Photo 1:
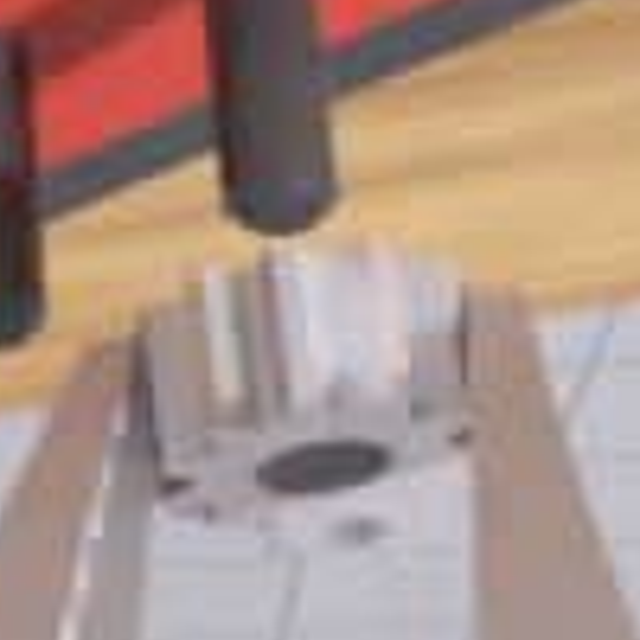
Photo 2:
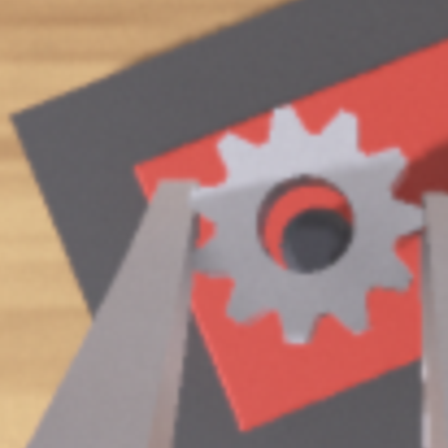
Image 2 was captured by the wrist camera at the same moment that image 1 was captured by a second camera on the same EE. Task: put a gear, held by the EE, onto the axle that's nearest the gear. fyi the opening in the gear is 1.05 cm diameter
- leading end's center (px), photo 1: (301, 314)
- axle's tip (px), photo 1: (282, 216)
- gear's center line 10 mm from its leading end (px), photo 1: (319, 435)
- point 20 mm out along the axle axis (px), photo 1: (308, 455)
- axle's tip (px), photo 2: (318, 244)
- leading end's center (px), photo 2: (312, 232)
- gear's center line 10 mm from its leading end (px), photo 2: (307, 226)
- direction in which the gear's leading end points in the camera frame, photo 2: [-0.02, 0.07, 1.00]
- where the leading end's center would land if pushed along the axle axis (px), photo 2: (314, 236)
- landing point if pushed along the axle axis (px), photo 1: (291, 221)
